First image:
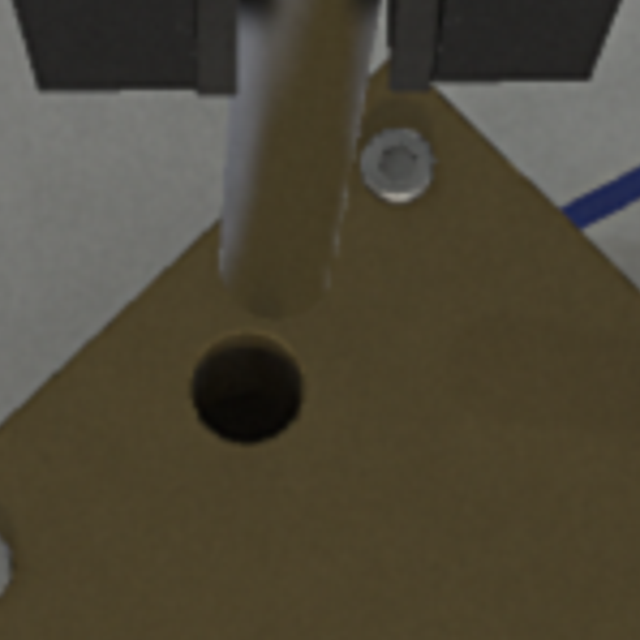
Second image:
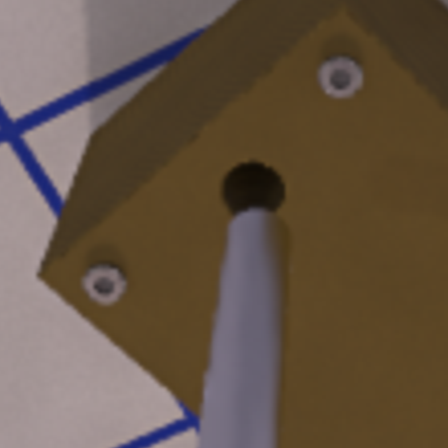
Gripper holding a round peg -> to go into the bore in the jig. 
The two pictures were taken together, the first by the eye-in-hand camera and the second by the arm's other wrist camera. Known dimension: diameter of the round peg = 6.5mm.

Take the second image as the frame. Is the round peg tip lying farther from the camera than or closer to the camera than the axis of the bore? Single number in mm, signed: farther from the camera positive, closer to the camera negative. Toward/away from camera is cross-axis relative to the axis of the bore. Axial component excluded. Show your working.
Tip at (258, 239), bore at (253, 191)
Gap along the axis ≈ 18.1 mm
Pushed straight in, it lands at (267, 162)
Its miss has a component of 31.0 px closer to the camera
Scale that way ≈ 8.39 px/mm
Offset = 31.0 / 8.39 = 3.7 mm
Answer: -3.7
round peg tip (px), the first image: (276, 263)
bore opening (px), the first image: (247, 387)
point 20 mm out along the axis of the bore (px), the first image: (249, 317)
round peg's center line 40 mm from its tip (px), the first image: (299, 67)
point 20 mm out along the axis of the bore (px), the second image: (241, 280)
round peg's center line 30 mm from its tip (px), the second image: (242, 411)
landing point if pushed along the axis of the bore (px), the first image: (273, 331)
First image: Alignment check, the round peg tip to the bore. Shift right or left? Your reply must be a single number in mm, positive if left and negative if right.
1.6
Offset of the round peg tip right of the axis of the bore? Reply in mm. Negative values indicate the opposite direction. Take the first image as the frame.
1.6
